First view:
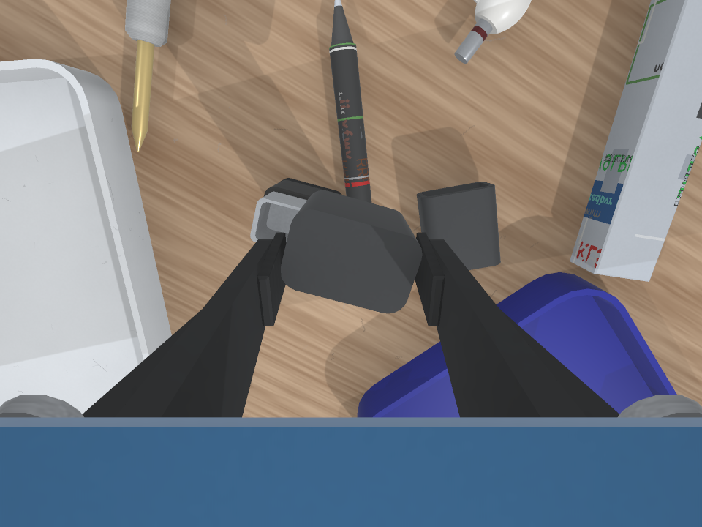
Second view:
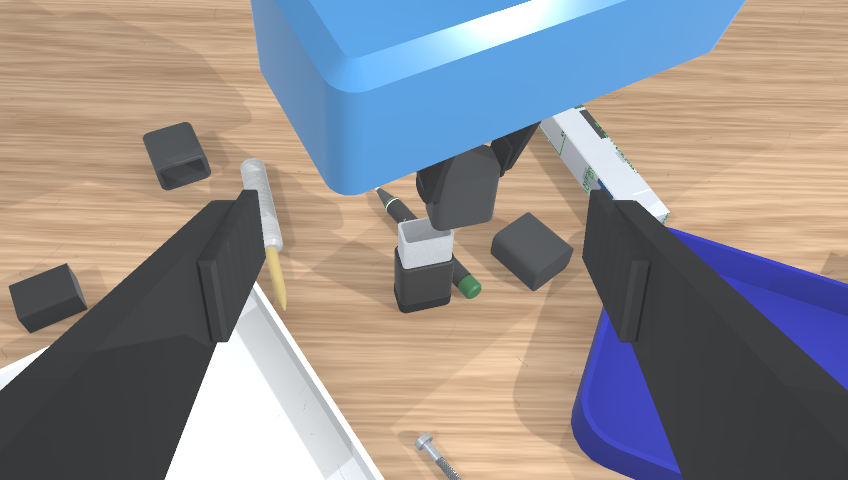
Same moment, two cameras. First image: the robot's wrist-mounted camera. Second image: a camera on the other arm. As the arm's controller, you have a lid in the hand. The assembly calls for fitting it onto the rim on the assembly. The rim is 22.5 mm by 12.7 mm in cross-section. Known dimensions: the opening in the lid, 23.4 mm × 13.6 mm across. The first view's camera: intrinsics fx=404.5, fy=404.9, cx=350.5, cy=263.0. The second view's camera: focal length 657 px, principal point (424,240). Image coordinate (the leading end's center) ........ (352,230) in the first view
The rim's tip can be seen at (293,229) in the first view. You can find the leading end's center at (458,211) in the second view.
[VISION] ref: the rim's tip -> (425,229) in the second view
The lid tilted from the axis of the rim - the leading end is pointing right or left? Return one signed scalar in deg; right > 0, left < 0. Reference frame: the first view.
+1
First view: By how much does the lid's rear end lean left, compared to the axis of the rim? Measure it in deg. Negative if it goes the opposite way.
+1
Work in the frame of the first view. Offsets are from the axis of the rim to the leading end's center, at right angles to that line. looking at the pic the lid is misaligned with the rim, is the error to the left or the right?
to the right
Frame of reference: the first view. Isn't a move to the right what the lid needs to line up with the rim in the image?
No
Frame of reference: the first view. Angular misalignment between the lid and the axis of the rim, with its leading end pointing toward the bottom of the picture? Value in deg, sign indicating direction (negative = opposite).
-1
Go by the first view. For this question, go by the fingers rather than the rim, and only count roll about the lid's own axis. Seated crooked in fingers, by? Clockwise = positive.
+15°
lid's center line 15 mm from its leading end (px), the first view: (351,244)
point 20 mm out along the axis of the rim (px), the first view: (282,246)
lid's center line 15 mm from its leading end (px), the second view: (461,188)
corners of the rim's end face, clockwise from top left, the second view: (396,222), (446,213), (455,235), (404,245)
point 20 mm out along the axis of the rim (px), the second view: (427,198)
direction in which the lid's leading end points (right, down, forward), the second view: [-0.02, 0.59, 0.80]
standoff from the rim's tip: 2 mm
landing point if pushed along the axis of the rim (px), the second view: (458,215)
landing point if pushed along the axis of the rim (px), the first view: (352,229)
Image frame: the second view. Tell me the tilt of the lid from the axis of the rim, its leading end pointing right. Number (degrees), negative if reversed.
0
